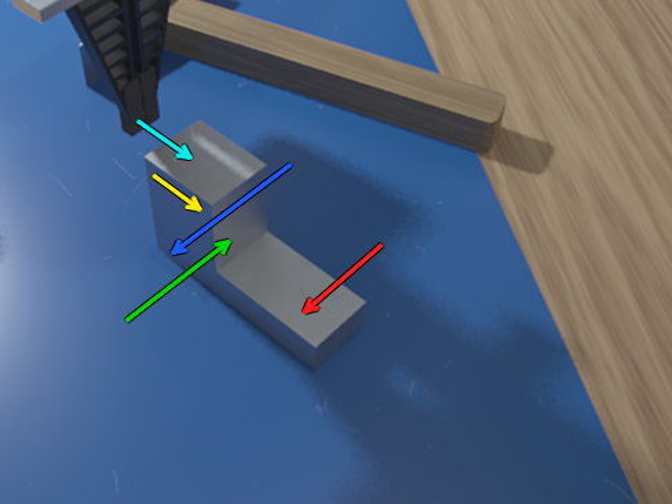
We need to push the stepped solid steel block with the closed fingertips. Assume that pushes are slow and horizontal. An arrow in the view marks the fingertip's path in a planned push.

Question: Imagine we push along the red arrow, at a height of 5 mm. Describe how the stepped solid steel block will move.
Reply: It slides, and turns clockwise by about 25° (seen from above).
